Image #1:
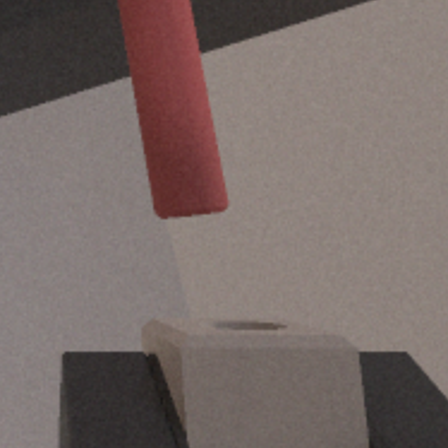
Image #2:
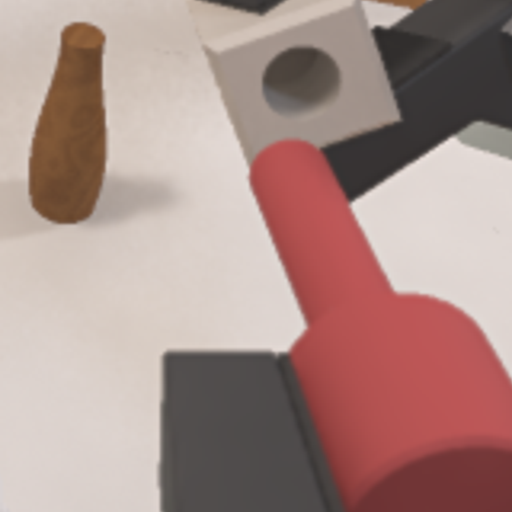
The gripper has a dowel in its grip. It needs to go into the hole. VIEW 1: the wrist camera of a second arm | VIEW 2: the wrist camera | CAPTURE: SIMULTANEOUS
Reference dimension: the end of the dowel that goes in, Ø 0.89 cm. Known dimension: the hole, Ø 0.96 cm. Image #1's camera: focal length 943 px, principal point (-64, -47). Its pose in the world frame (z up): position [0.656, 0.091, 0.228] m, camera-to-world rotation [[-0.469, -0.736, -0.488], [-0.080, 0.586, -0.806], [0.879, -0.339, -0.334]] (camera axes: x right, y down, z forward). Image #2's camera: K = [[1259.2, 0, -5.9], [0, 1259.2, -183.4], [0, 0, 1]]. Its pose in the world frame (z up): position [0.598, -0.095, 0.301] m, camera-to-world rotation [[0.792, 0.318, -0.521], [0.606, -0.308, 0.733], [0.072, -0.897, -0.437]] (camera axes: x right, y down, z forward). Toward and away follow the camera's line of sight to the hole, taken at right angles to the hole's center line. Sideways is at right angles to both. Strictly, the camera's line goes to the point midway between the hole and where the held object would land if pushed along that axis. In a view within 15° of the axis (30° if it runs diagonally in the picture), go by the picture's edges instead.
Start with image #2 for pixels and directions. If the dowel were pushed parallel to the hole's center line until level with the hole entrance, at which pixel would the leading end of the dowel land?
(264, 122)
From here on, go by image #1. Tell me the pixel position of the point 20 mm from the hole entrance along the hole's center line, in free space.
(227, 142)
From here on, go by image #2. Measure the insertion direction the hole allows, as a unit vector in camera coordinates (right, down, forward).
[0.00, -0.21, 0.98]
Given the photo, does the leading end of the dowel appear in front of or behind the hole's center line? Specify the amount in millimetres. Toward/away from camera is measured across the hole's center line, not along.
2.5 mm behind
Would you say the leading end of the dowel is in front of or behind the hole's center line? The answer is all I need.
Behind
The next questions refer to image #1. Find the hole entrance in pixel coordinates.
(242, 325)
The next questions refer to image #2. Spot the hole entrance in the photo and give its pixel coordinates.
(301, 83)
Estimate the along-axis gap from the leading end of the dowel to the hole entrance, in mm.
11.9
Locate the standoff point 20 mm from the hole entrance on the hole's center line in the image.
(346, 163)
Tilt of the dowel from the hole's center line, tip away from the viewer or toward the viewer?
Toward
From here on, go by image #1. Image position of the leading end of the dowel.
(192, 215)
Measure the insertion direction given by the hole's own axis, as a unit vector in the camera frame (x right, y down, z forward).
[0.00, 0.96, -0.27]
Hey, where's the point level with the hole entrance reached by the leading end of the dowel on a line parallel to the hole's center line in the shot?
(200, 320)
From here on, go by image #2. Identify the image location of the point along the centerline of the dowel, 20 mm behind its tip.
(342, 291)
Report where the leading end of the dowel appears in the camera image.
(286, 170)
